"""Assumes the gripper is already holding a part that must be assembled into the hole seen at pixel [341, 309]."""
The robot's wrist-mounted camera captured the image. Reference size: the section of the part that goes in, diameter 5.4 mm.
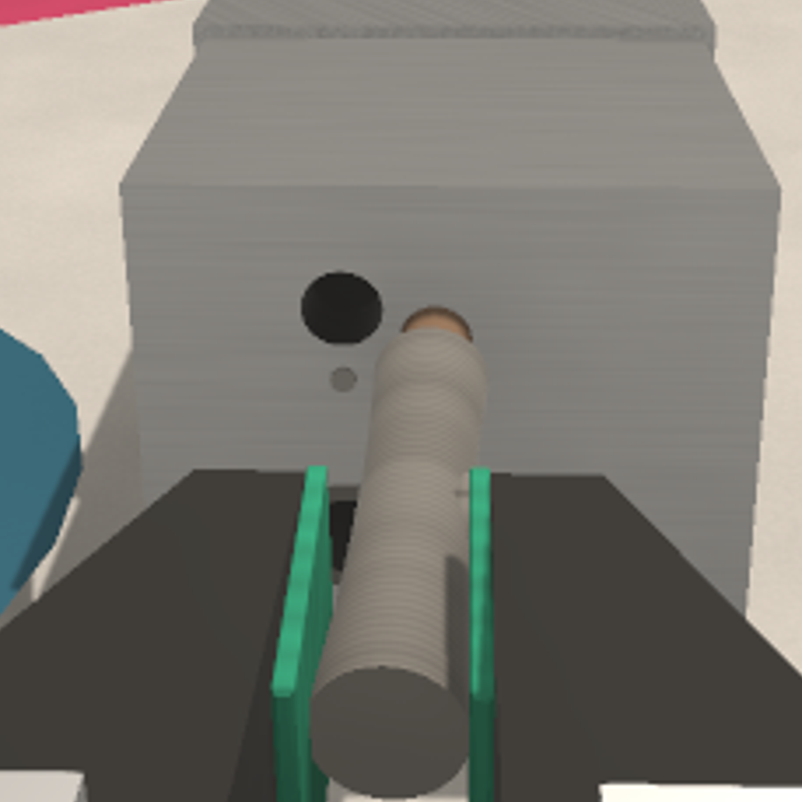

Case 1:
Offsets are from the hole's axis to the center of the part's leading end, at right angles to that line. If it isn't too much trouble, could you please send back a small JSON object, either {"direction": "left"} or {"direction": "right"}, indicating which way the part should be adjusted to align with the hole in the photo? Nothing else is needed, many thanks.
{"direction": "left"}

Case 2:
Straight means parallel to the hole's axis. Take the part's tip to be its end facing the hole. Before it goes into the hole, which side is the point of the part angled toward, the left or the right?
It's angled toward the right.

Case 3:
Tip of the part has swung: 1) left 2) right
2

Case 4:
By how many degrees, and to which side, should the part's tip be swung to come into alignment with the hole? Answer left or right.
2.3 degrees, left

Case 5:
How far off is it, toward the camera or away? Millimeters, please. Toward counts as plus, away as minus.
-1.4 mm

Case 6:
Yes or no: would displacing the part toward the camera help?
Yes

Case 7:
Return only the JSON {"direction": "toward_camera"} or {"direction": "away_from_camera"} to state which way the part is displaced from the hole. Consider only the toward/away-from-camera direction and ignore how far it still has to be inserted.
{"direction": "away_from_camera"}
